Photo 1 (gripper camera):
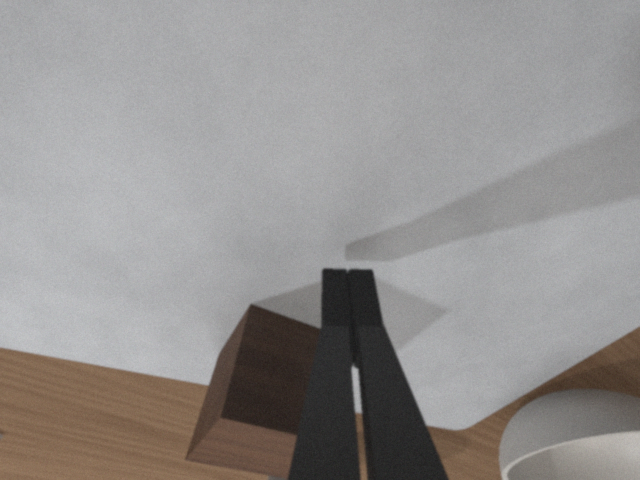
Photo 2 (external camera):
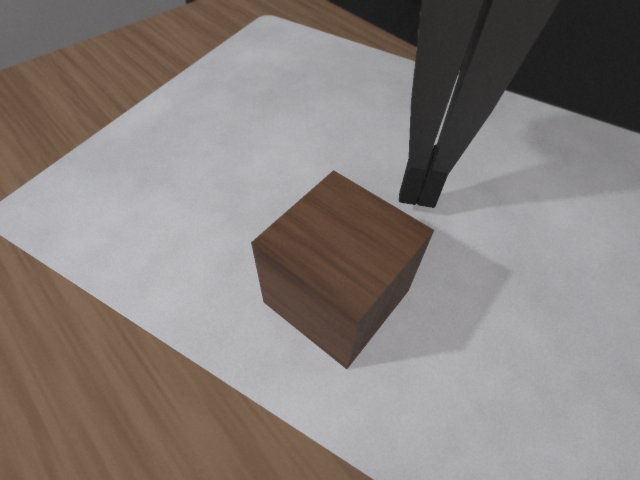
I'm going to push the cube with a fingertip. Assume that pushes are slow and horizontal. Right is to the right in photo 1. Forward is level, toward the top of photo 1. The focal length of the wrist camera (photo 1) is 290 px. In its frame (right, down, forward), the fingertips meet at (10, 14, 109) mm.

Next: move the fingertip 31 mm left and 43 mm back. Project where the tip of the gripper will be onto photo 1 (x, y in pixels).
(275, 341)

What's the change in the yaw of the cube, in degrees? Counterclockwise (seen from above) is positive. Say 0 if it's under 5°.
21

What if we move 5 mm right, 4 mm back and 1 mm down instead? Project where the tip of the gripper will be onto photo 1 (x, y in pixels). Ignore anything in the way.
(358, 280)

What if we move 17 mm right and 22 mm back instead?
(383, 315)

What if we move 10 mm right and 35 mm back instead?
(365, 332)

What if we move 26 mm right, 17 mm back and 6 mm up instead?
(411, 318)

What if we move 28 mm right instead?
(422, 276)
